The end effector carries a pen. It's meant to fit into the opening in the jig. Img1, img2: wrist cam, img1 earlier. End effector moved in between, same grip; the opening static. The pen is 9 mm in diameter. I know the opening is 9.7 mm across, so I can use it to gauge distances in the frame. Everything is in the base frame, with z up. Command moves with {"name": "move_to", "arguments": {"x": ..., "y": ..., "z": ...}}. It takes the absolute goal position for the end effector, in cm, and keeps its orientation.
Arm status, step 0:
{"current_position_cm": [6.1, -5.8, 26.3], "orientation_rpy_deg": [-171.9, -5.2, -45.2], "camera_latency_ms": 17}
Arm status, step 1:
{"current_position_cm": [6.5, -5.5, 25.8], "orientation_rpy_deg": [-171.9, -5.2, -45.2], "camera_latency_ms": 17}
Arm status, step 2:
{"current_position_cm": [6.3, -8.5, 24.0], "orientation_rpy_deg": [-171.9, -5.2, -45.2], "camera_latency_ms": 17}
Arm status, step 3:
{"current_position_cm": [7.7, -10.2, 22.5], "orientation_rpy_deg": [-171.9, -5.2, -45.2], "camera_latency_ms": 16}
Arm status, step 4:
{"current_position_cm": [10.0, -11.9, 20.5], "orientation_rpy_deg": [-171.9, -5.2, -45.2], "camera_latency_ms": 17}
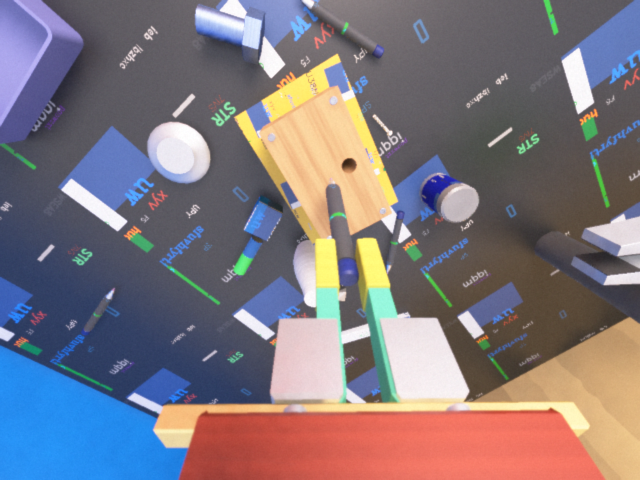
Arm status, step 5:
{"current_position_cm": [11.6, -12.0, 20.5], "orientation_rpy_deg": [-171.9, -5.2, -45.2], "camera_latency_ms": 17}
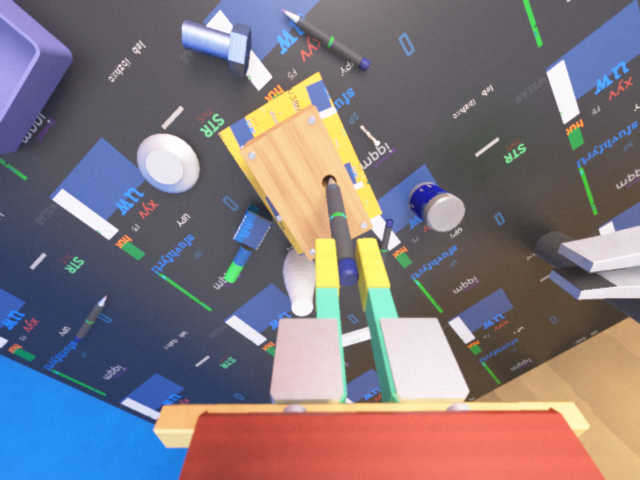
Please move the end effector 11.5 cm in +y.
{"name": "move_to", "arguments": {"x": 11.6, "y": -0.5, "z": 20.5}}
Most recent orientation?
[-171.9, -5.2, -45.2]
